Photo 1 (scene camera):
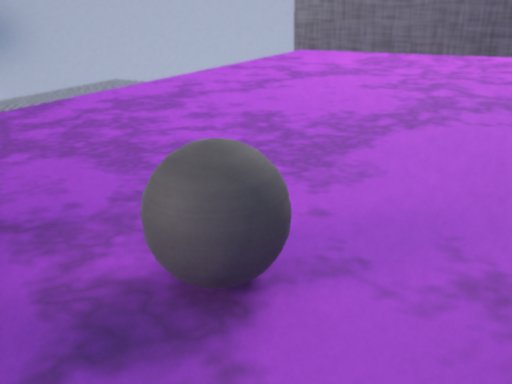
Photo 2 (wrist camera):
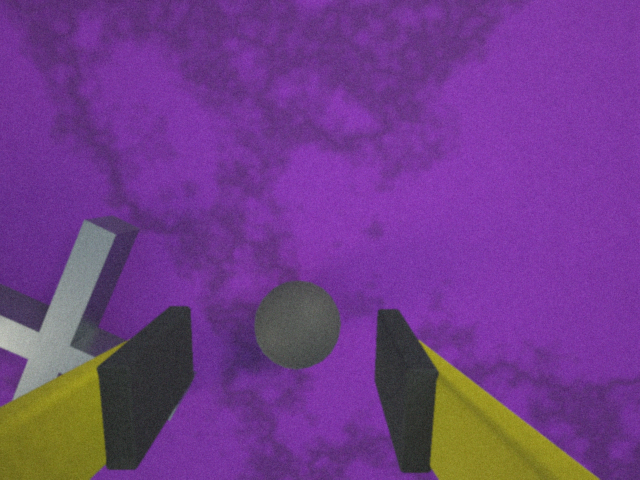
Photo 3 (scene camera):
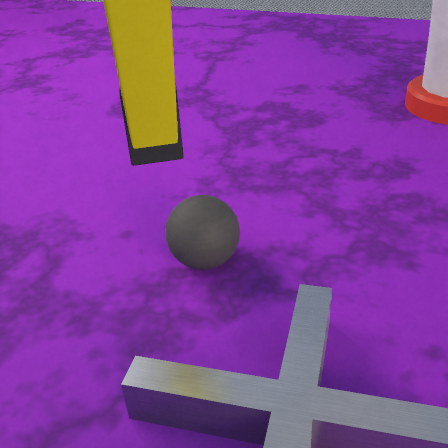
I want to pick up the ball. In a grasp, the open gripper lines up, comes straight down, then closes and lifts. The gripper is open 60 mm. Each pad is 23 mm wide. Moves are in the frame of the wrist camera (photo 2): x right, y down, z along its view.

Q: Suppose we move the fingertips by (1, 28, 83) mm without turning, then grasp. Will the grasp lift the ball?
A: Yes.

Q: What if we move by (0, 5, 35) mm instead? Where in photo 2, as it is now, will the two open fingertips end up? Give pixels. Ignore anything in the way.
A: (222, 331) and (362, 333)

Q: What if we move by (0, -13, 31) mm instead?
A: (218, 289) and (362, 291)

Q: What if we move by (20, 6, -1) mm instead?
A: (253, 363) and (436, 365)

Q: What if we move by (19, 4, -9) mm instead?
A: (245, 365) and (443, 367)

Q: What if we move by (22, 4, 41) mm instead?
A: (276, 325) and (411, 327)

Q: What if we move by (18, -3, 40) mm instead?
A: (265, 310) and (401, 312)

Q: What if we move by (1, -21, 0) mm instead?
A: (197, 279) and (380, 281)

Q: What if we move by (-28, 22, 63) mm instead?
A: (182, 349) and (301, 351)
